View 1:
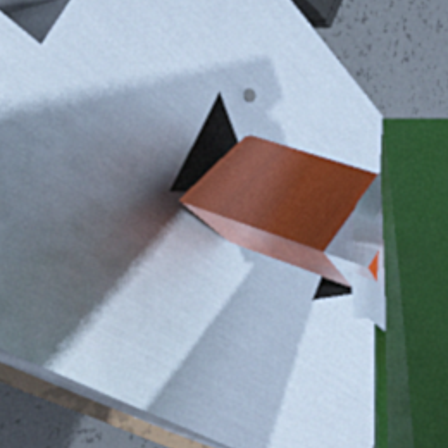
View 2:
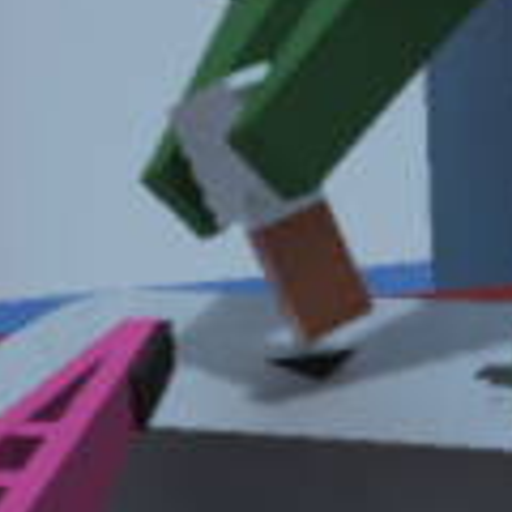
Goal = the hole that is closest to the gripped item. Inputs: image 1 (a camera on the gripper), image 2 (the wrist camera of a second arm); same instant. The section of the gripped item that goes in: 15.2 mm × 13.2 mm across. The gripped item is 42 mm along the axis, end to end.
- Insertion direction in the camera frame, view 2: [0.06, 0.93, 0.35]
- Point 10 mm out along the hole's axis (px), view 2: [308, 303]
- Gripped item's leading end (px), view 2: [326, 332]
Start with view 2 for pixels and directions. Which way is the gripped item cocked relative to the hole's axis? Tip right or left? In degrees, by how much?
18° right
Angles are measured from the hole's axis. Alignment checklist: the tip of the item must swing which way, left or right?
left
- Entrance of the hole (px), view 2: [315, 363]
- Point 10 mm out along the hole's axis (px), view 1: [271, 158]
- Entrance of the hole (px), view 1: [217, 159]
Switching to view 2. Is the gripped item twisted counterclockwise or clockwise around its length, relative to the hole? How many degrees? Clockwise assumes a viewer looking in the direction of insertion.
24° clockwise
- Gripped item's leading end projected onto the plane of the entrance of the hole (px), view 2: [328, 352]
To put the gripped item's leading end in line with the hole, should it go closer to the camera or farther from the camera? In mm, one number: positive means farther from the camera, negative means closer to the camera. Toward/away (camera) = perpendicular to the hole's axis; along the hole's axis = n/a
-4.7
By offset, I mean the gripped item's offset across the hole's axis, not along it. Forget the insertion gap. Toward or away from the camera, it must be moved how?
Toward the camera
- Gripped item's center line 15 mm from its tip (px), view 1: [320, 226]
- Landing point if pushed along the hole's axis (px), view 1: [201, 191]
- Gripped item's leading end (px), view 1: [218, 191]
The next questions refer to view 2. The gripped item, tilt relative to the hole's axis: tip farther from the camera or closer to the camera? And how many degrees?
14° closer
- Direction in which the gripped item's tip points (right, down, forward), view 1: [-0.90, -0.29, 0.32]
